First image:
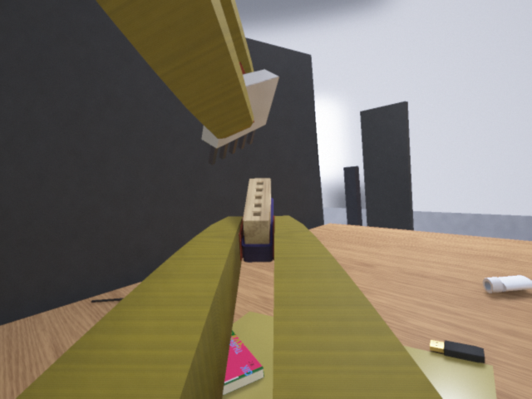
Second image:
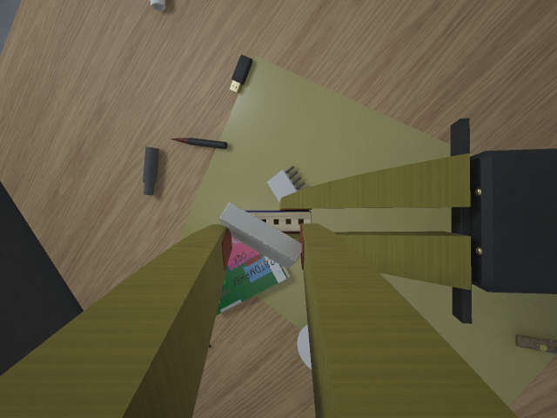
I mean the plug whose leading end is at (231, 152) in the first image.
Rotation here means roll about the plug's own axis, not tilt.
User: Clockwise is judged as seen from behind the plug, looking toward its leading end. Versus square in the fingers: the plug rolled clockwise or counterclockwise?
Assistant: clockwise

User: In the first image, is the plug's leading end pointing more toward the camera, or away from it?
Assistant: away

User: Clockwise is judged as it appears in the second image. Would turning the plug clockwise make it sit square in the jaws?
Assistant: no

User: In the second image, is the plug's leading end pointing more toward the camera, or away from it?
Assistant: away

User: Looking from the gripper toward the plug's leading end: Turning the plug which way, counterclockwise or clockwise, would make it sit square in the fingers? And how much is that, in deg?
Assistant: counterclockwise, 29°

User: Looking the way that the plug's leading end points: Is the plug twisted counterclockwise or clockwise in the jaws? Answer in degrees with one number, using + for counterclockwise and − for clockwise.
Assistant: -29
